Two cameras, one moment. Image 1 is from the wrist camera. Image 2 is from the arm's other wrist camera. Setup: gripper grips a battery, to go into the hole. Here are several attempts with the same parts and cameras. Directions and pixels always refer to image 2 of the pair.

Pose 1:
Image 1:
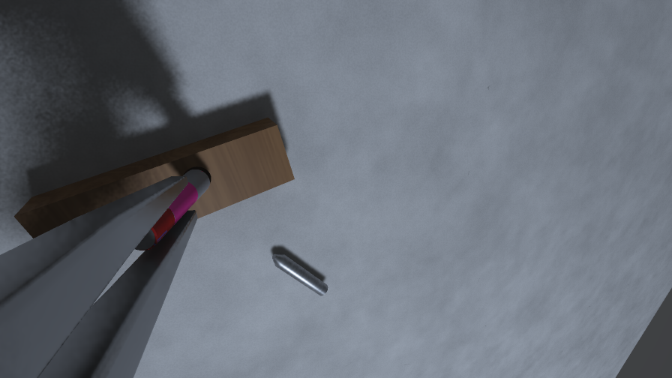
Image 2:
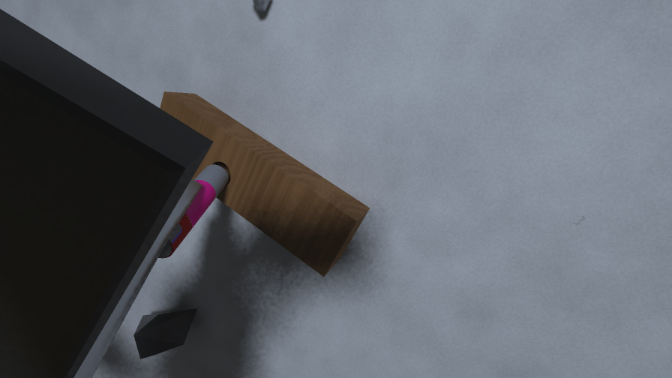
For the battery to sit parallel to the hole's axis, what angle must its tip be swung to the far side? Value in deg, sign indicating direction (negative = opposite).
-12
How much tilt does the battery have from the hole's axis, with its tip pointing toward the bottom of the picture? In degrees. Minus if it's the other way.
-21
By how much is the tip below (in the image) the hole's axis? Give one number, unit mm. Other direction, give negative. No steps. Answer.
0.0
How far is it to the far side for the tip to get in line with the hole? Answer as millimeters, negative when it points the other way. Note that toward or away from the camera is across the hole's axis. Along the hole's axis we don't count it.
0.0
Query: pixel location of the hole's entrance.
[220, 174]

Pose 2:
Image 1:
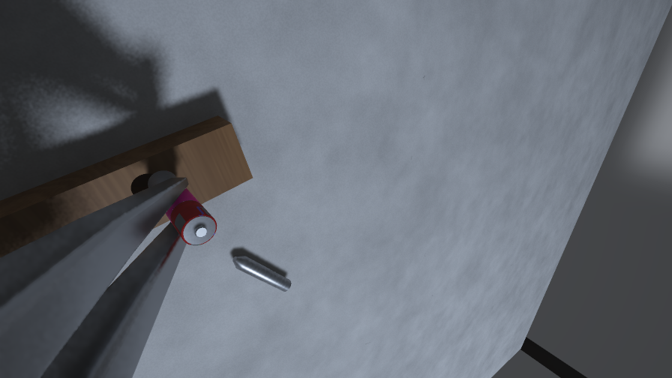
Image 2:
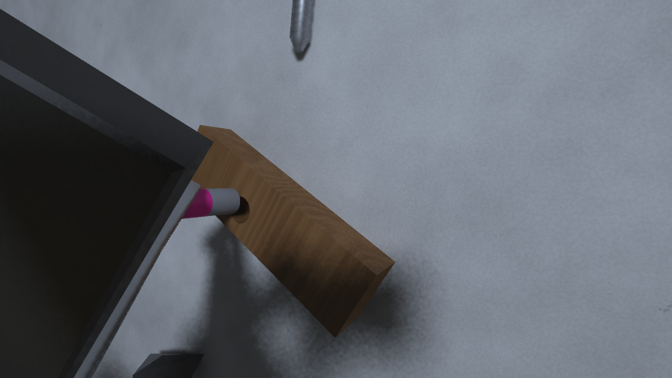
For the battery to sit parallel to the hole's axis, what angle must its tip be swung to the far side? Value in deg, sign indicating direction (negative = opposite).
+1
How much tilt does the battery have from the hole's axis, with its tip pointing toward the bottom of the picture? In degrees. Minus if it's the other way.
+2
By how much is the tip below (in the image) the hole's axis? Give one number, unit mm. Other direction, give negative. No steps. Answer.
-4.0
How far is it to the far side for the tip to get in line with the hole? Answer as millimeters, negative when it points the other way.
-3.6
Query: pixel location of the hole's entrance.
[239, 209]

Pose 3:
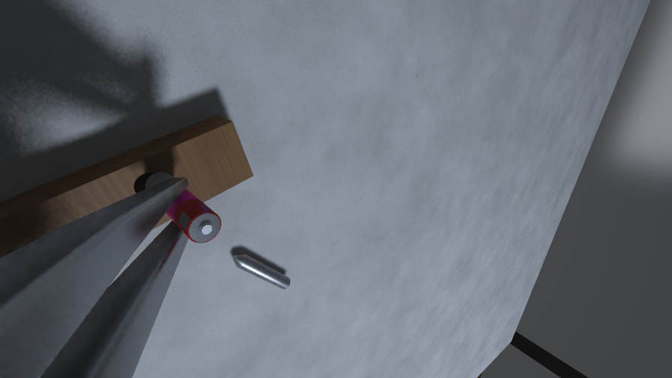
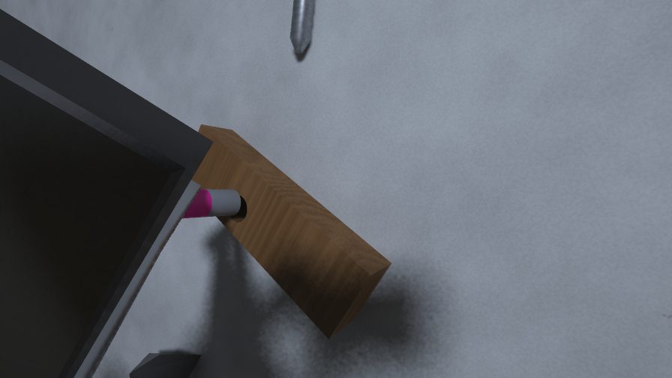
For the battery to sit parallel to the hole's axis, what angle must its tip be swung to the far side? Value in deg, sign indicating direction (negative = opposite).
+3
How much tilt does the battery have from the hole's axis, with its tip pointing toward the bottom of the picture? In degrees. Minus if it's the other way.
+2
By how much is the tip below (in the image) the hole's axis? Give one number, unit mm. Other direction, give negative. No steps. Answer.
-2.7
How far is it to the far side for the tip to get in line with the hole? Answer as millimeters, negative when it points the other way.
-1.8
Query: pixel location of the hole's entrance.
[237, 208]
